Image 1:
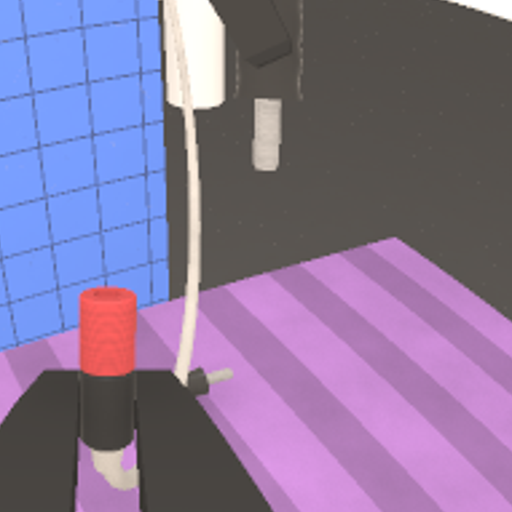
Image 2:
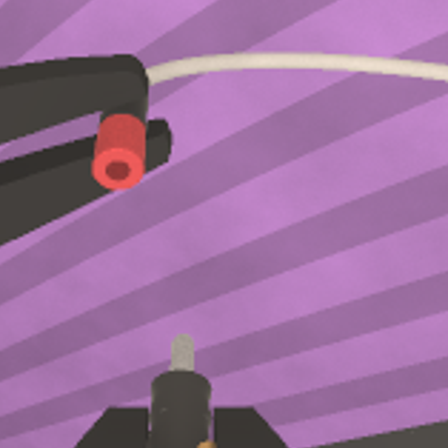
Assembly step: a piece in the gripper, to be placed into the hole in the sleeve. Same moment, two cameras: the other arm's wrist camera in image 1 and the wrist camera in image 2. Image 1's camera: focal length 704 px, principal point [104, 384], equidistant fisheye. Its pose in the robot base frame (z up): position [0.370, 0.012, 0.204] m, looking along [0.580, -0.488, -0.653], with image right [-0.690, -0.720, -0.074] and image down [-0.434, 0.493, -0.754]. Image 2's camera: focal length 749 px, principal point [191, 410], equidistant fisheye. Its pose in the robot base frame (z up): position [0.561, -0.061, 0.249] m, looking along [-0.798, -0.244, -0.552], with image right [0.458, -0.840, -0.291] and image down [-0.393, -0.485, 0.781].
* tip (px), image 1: [265, 169]
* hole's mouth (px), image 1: [107, 293]
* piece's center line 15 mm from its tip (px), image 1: [268, 90]
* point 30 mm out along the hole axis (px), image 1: [107, 134]
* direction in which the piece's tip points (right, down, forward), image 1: [0.01, 0.90, 0.43]
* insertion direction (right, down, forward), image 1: [0.00, 0.92, 0.40]
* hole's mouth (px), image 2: [118, 170]
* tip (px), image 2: [183, 339]
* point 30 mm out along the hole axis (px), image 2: [108, 266]
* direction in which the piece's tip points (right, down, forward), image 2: [0.02, -0.80, 0.60]
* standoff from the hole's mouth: 23.8 mm
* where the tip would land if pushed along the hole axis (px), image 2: [182, 263]
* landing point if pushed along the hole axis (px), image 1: [258, 289]
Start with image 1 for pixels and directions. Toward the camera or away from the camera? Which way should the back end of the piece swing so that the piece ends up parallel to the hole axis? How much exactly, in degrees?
away, 2°
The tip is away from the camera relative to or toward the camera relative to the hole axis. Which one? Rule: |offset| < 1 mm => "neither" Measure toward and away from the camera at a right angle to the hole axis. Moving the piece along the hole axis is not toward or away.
away
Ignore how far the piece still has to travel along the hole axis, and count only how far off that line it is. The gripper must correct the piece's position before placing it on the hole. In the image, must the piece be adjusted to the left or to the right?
To the left
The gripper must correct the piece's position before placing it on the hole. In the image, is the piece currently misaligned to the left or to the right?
To the right
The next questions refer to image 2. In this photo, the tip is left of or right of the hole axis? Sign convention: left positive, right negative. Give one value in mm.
-15.1
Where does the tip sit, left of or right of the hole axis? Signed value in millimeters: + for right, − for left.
15.1
